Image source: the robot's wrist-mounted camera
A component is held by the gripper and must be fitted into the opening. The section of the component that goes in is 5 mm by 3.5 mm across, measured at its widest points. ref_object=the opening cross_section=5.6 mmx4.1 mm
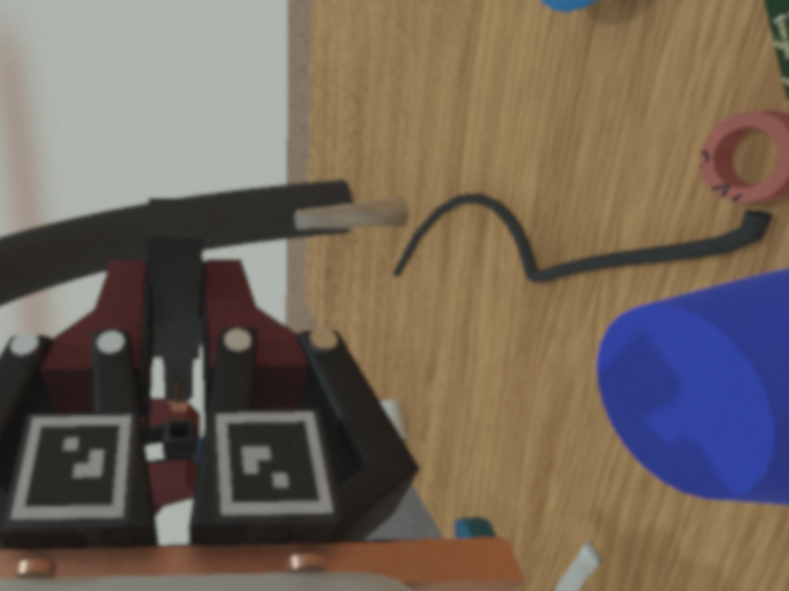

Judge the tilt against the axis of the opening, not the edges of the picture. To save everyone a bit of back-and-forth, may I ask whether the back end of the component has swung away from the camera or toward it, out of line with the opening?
Away

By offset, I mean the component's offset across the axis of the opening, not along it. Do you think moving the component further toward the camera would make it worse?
No

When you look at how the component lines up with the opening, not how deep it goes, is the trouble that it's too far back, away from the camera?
Yes

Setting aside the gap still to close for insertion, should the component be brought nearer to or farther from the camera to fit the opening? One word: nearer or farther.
nearer
